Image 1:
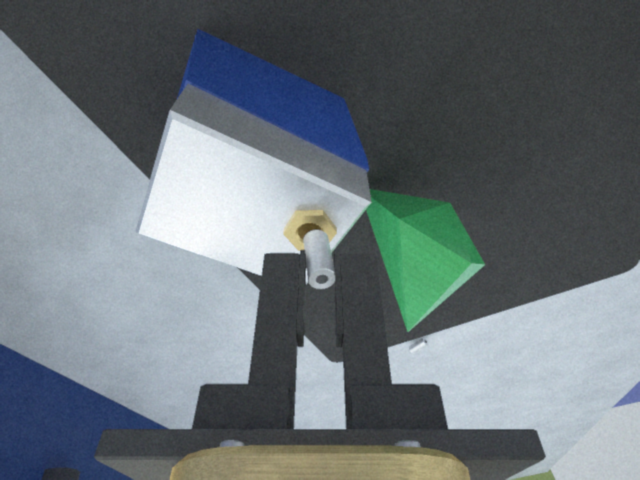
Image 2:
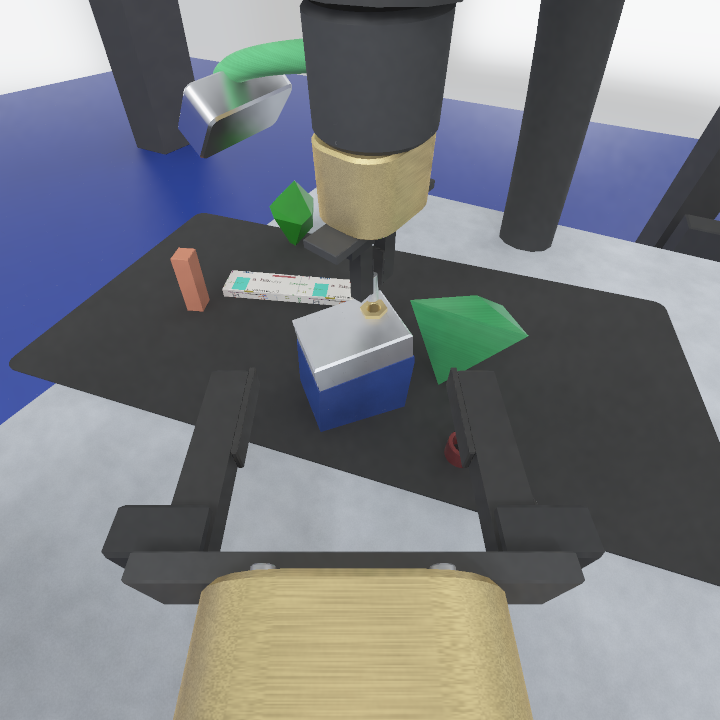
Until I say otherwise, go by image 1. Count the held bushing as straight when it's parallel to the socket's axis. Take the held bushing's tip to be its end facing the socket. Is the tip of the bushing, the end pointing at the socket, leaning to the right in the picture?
No

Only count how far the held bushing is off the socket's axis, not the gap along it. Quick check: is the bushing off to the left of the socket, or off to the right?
It's off to the right.

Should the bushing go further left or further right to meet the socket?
left

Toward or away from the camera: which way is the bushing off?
Toward the camera

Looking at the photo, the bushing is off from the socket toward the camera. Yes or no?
Yes

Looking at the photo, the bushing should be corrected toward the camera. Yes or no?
No

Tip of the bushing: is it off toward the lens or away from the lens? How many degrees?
Away from the lens, 3.7°
